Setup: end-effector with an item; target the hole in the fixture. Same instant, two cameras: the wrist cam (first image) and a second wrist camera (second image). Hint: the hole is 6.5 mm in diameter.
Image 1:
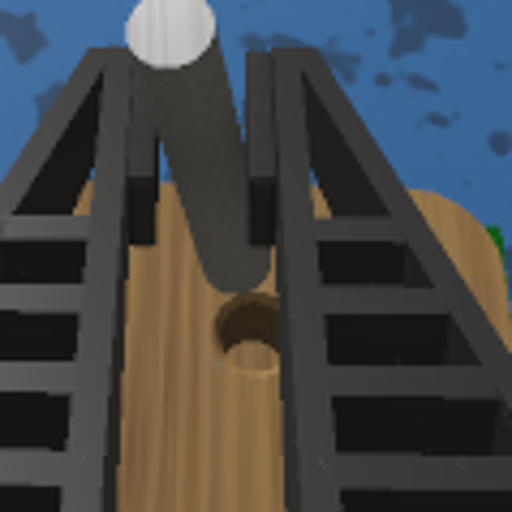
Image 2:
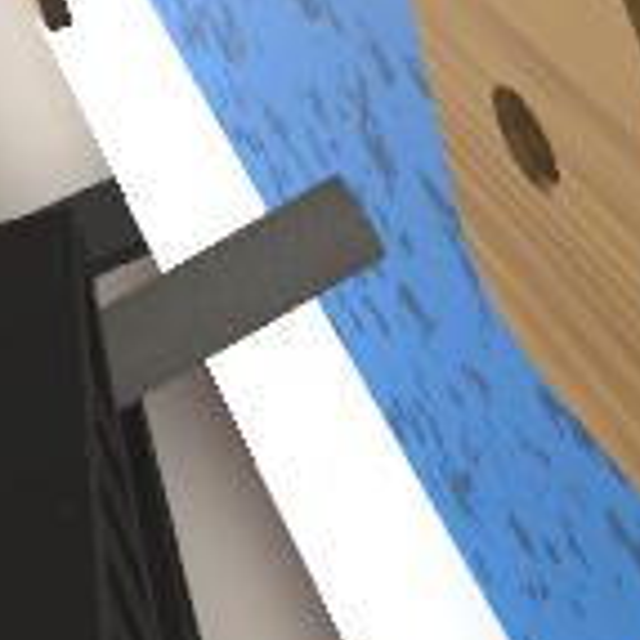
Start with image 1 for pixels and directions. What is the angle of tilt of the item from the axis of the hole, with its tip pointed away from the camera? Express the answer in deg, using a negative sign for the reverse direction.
0

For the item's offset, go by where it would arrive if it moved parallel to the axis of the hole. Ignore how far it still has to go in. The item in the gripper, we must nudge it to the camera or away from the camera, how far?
To the camera, 2.1 mm.

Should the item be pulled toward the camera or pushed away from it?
pulled

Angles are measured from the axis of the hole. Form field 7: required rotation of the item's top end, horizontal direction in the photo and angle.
Right, 8°

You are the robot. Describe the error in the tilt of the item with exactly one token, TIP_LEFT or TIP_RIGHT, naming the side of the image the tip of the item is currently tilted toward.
TIP_RIGHT
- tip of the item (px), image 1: (236, 261)
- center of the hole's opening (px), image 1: (255, 333)
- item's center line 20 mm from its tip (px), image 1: (206, 154)
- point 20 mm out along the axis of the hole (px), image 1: (262, 243)
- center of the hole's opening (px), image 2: (525, 140)
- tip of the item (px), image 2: (360, 214)
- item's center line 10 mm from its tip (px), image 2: (226, 292)
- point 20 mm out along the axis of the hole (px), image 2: (242, 269)
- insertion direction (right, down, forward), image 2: [0.91, -0.39, 0.11]
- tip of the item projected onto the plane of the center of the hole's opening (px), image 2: (512, 146)
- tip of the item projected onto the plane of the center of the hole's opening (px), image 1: (234, 309)
